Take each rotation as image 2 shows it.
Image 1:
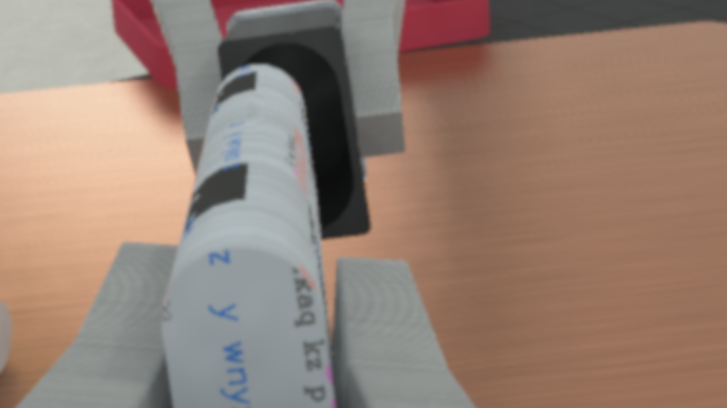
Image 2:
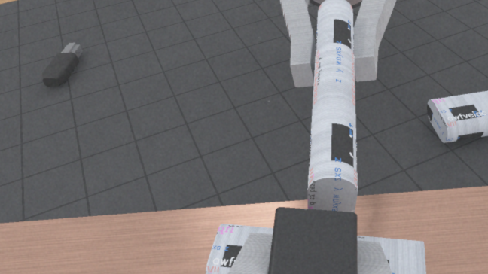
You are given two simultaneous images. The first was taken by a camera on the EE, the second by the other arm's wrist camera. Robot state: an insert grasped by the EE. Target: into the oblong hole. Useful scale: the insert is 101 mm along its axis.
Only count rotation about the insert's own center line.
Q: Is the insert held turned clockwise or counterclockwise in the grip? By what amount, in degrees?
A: clockwise, 10.6°
